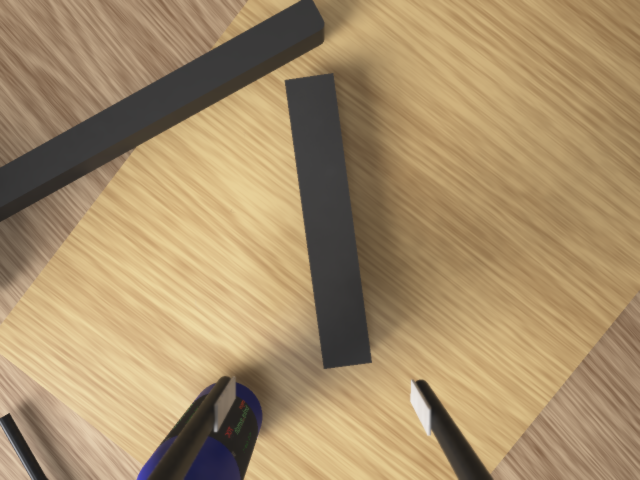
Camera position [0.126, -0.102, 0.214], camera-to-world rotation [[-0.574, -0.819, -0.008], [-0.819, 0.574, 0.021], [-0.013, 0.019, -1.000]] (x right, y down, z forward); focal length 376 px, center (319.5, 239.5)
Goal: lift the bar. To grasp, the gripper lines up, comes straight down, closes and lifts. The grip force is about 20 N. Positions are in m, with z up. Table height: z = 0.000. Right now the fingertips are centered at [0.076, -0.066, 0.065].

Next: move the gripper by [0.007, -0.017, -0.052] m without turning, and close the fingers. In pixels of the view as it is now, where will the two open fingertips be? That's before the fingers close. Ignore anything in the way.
[277, 319] and [407, 321]

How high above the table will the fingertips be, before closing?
0.013 m

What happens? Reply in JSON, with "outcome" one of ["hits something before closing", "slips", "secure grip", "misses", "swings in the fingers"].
{"outcome": "secure grip"}

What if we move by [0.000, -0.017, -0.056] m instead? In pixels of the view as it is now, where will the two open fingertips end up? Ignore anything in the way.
[285, 327] and [413, 329]

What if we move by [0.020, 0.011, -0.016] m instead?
[198, 349] and [356, 351]

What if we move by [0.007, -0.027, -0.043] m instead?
[291, 312] and [427, 314]

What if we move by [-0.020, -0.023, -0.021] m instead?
[312, 375] and [467, 377]
